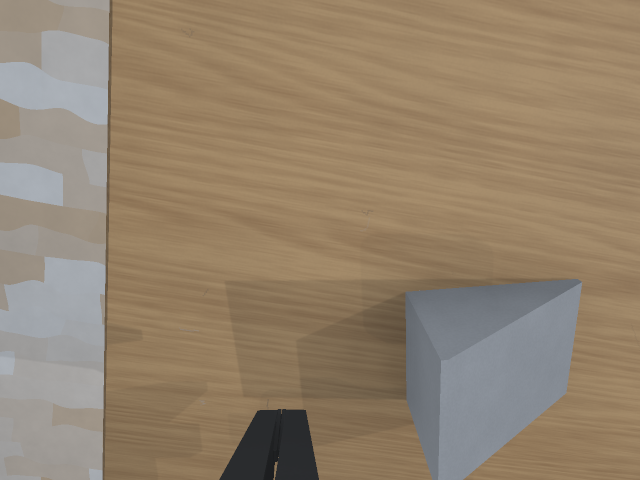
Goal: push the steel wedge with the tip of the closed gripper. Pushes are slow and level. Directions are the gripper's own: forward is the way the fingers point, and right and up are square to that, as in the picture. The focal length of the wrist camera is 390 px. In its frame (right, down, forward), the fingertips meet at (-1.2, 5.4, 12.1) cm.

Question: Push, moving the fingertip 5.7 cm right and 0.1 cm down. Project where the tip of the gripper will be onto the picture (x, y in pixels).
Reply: (462, 415)

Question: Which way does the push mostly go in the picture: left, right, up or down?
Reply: right

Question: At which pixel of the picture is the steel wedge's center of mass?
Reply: (478, 367)

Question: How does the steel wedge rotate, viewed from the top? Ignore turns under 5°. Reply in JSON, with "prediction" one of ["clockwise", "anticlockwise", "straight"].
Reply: {"prediction": "straight"}
